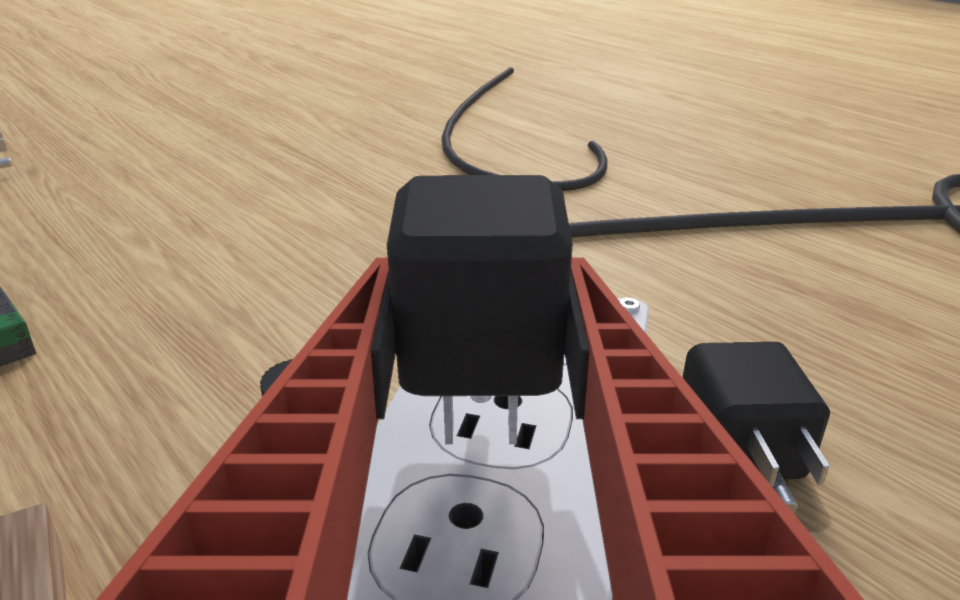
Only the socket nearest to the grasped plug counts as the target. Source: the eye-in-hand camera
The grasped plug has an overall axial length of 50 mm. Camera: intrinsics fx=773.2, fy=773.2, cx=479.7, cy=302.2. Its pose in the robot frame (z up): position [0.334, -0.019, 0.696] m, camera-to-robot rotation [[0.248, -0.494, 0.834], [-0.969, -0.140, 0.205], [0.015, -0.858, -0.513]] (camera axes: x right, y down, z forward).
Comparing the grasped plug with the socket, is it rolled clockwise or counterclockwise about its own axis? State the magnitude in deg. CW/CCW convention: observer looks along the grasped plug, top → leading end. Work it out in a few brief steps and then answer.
Across its leading end, its midline runs from (446, 416) to (515, 416)
Matched to the socket, that would run from (448, 410) to (514, 422)
So it's rolled about 14° counterclockwise
=> Counterclockwise, 14°

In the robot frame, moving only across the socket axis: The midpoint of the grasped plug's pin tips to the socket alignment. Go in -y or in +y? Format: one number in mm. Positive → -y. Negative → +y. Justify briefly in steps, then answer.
Move right ≈ 4.6 mm, along [0.22, -0.98, 0.00]
Move away from the camera ≈ 9.0 mm, along [0.98, 0.22, 0.00]
y: 4.6 × -0.98 + 9.0 × 0.22 = -2.5 mm
=> 2.5

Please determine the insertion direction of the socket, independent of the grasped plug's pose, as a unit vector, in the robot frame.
[0.00, 0.00, -1.00]

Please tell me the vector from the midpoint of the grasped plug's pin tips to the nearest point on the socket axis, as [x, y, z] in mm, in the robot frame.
[9.8, -2.5, 0.0]

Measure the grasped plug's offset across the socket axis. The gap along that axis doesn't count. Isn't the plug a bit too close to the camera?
Yes

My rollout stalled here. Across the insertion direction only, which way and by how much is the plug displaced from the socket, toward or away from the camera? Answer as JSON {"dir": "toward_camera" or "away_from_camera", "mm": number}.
{"dir": "toward_camera", "mm": 9.0}

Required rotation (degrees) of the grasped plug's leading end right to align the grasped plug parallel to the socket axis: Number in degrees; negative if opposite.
-1

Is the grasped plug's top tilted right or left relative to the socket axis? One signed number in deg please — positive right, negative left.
-1

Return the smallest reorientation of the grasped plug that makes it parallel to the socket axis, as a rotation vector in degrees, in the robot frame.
[0, 5, 0]

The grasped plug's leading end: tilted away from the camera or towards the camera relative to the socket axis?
Away

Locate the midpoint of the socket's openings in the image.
(502, 416)

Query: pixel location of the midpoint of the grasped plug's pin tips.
(480, 416)

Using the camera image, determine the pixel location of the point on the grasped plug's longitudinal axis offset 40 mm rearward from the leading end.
(479, 253)

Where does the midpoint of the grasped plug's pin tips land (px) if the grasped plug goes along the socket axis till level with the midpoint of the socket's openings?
(480, 442)

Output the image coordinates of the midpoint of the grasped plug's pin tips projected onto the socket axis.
(503, 390)

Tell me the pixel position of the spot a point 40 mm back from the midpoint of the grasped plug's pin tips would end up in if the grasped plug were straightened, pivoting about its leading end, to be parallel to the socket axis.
(484, 243)
